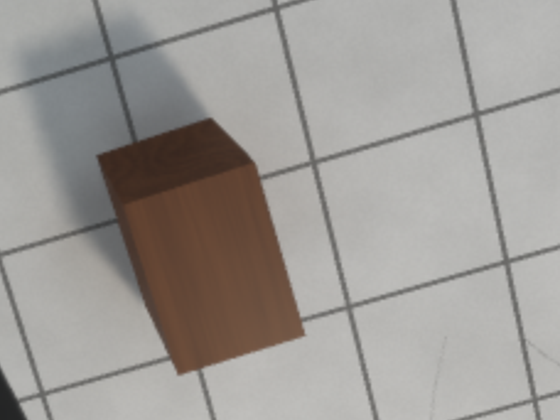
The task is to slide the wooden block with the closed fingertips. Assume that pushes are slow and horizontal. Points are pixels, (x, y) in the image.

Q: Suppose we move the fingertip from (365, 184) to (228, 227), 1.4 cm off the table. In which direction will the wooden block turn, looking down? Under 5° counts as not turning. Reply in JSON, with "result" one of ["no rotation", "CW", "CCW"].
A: {"result": "no rotation"}

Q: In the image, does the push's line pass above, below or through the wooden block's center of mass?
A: Through it

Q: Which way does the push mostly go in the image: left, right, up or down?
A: left
